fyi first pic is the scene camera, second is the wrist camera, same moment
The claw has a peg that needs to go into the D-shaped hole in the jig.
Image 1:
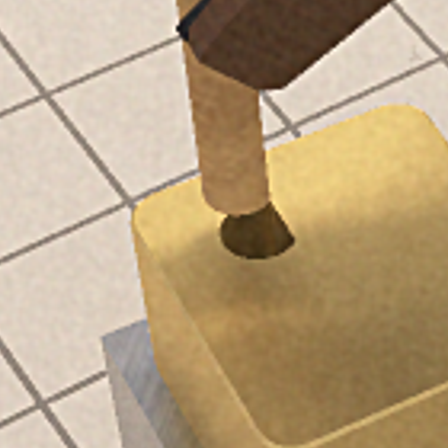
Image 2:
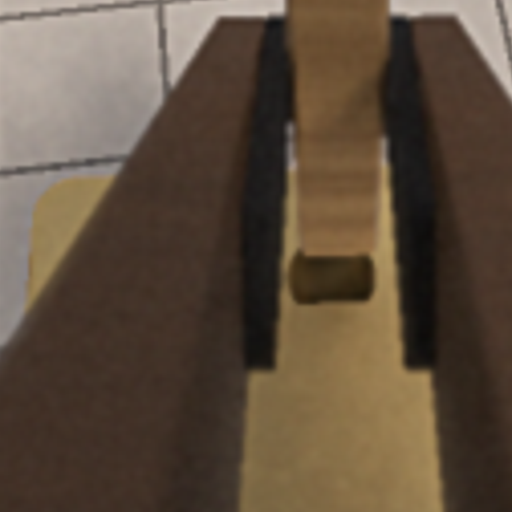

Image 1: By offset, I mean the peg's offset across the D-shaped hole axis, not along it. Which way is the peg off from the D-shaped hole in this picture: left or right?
left
